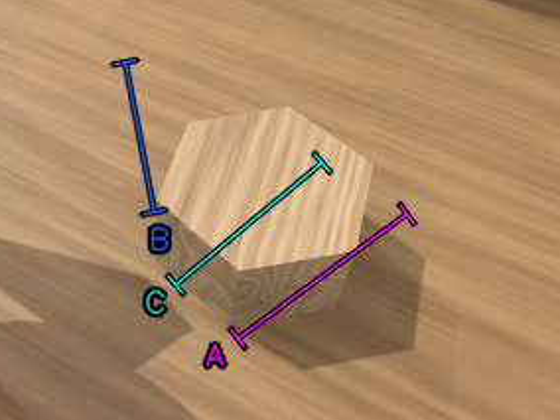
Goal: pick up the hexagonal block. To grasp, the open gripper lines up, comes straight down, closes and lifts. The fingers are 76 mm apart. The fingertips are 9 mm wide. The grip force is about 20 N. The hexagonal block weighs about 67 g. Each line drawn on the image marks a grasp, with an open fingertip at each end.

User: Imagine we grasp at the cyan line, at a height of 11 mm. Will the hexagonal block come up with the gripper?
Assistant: Yes.
